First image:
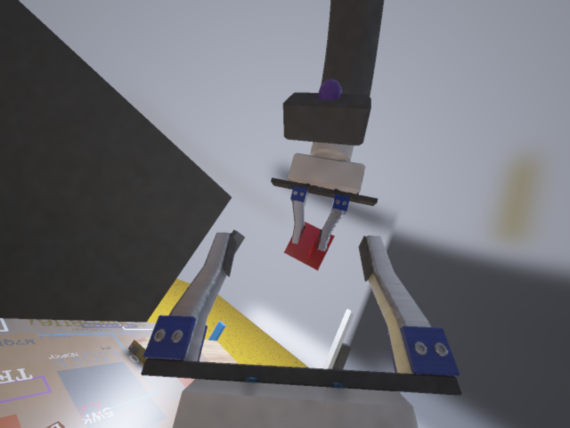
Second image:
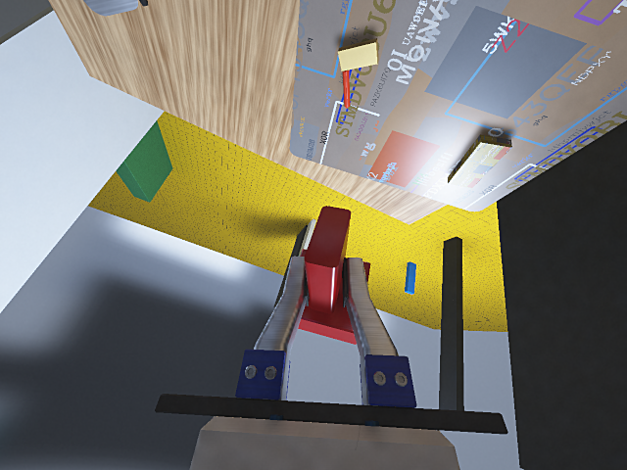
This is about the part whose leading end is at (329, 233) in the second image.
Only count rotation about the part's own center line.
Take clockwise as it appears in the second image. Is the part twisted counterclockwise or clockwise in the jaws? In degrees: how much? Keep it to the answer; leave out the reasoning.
13 deg clockwise

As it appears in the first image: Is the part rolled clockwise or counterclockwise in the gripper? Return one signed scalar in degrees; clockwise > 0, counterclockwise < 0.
13

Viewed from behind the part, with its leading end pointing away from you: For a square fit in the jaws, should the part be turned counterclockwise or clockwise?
Clockwise

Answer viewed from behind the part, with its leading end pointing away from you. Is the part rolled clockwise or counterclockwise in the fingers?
Counterclockwise
